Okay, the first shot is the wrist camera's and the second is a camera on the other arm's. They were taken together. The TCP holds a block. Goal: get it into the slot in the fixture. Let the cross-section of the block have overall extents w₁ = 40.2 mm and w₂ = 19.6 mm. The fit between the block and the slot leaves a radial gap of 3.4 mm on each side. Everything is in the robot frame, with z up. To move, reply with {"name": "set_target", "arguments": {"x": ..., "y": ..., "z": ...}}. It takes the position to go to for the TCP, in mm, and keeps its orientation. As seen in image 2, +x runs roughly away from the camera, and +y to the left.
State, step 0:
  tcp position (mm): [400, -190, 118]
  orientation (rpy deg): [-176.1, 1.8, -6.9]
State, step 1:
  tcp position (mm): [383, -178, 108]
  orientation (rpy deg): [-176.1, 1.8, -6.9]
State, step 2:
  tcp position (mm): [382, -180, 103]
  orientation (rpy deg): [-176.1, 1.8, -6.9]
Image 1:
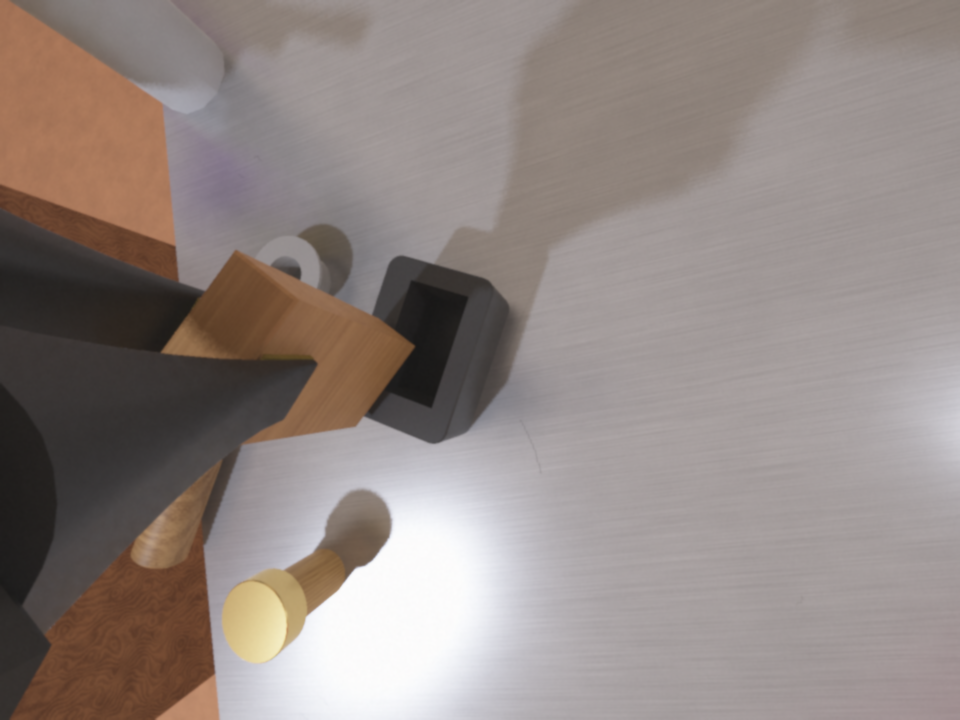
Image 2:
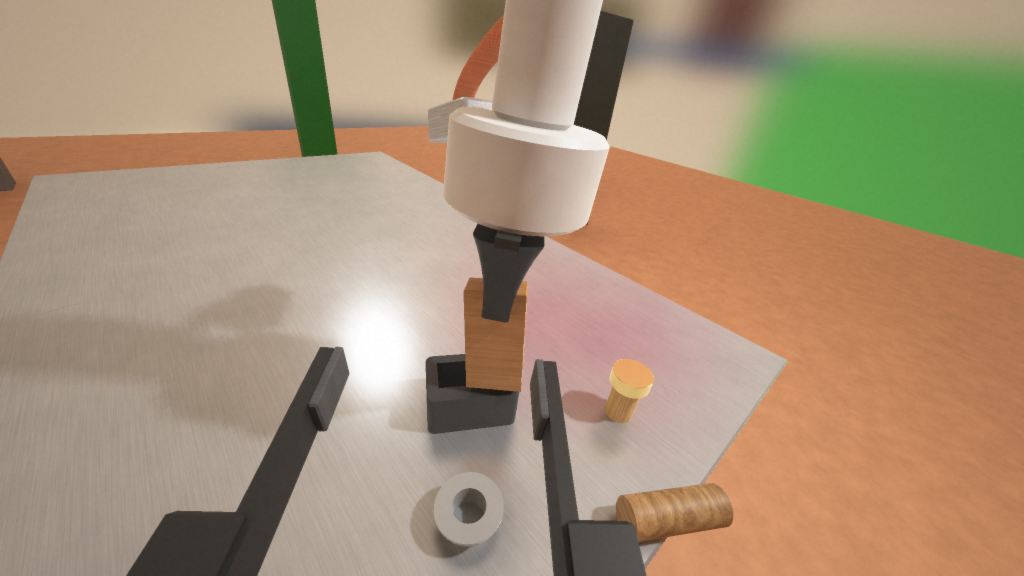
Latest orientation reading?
[-176.1, 1.8, -6.9]

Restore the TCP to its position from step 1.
{"name": "set_target", "arguments": {"x": 383, "y": -178, "z": 108}}
